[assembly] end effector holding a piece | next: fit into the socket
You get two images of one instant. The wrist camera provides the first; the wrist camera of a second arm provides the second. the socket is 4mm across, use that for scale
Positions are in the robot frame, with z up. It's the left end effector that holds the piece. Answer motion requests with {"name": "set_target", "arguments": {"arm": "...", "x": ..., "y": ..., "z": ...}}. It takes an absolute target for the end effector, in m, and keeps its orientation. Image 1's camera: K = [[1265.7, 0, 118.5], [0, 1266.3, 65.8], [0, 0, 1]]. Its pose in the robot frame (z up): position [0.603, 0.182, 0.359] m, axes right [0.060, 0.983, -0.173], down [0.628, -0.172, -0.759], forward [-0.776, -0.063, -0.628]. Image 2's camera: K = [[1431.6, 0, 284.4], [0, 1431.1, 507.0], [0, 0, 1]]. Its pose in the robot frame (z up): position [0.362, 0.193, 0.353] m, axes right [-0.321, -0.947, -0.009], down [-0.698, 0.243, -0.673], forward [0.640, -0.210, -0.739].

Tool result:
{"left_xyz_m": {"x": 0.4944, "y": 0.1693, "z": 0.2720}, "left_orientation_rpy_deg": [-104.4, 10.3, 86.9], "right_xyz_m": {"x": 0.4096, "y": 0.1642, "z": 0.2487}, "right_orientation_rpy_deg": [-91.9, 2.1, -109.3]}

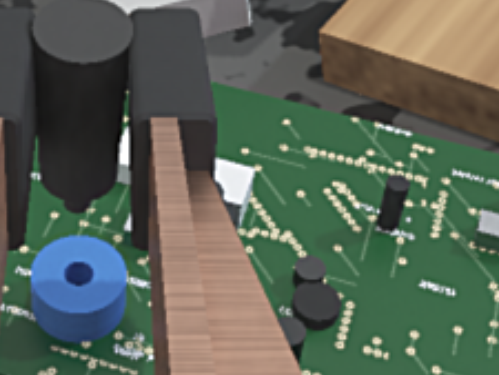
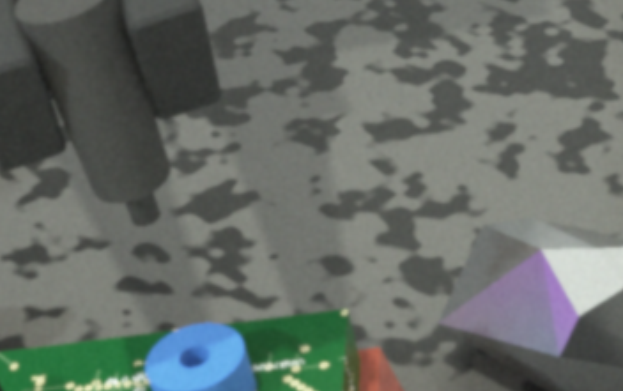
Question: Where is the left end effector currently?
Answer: {"x": 0.4944, "y": 0.1693, "z": 0.2720}

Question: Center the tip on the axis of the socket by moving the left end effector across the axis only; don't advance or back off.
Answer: {"name": "set_target", "arguments": {"arm": "left", "x": 0.4907, "y": 0.1697, "z": 0.2722}}
